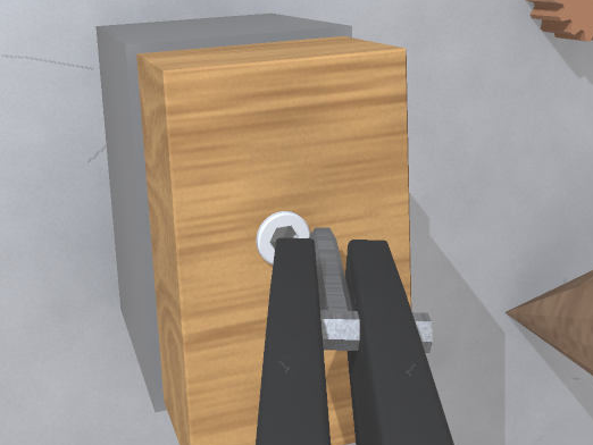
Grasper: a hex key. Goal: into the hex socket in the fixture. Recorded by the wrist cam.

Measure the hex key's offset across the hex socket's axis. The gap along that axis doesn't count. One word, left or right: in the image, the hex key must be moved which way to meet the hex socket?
left

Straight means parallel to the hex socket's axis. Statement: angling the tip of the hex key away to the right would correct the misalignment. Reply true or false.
false

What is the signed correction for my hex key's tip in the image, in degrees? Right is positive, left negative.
-18°

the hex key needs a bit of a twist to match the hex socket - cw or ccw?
ccw

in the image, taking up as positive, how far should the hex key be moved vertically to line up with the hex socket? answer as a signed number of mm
-1 mm
